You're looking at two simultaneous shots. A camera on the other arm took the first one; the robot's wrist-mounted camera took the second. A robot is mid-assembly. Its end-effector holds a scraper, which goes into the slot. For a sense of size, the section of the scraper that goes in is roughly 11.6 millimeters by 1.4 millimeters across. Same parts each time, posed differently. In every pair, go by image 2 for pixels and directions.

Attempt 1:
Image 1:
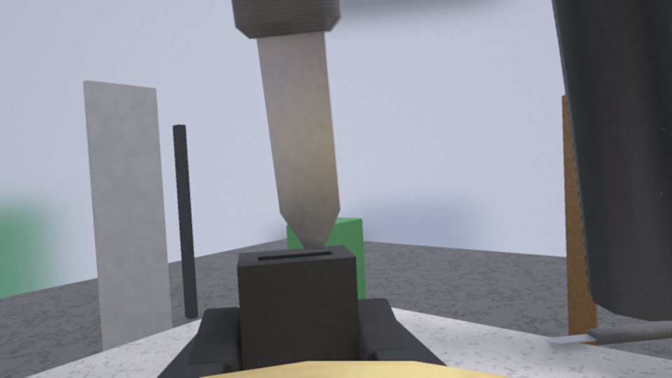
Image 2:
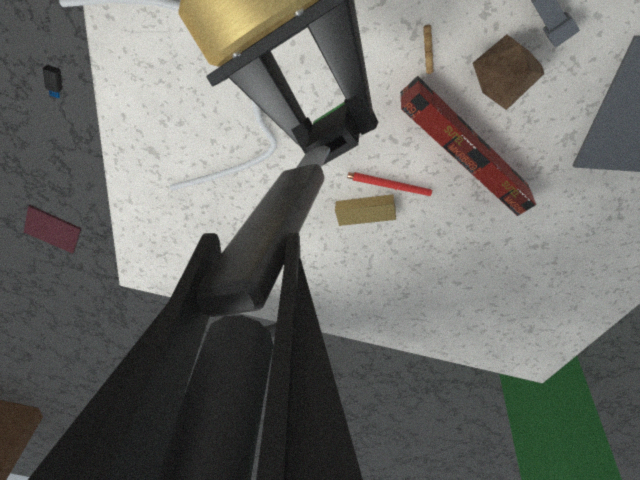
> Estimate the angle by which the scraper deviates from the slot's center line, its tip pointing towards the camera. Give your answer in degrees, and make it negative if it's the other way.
-12
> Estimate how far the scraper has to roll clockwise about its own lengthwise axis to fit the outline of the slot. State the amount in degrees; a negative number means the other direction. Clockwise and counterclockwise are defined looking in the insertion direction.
-17
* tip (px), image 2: (321,147)
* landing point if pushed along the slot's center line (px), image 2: (321,145)

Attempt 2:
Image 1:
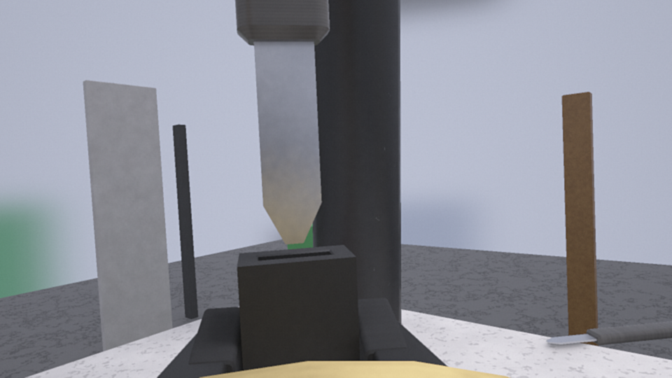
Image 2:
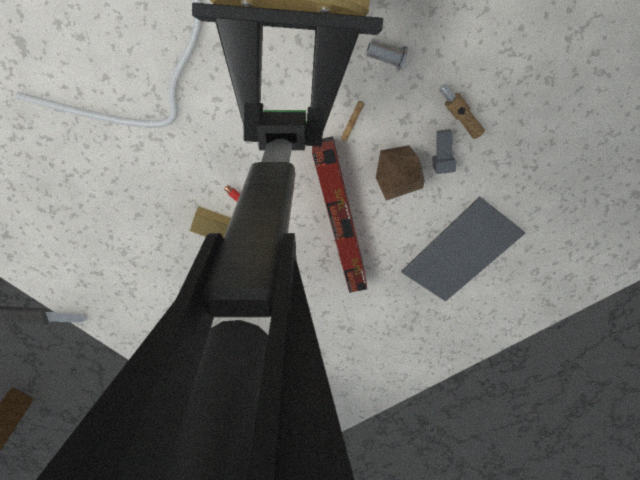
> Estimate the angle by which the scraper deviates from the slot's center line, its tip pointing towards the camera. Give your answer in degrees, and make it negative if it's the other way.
0
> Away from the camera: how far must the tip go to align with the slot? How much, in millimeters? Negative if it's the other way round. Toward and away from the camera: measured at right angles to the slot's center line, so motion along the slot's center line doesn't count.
0
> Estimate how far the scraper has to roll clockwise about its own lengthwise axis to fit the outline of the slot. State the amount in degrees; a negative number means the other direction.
0
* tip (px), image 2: (280,139)
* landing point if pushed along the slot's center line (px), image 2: (281,138)

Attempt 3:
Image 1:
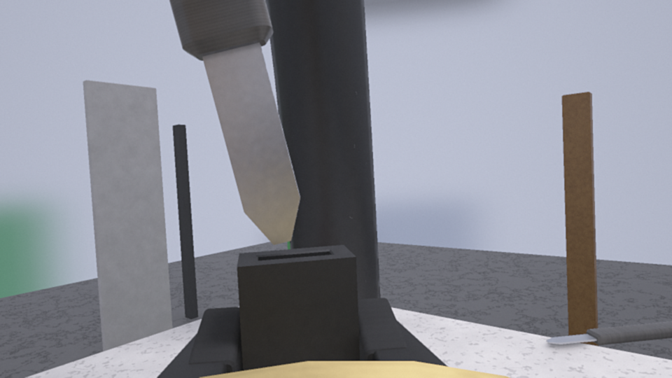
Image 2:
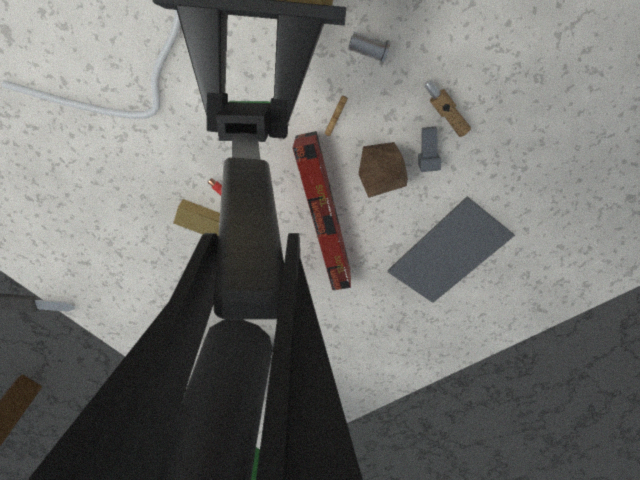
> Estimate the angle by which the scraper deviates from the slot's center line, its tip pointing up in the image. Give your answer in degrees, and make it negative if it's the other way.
2
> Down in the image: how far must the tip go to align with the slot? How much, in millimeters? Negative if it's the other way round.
-2
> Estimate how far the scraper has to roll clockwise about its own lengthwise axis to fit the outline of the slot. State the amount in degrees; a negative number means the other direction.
-8
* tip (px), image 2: (245,133)
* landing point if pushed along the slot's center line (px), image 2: (246,132)
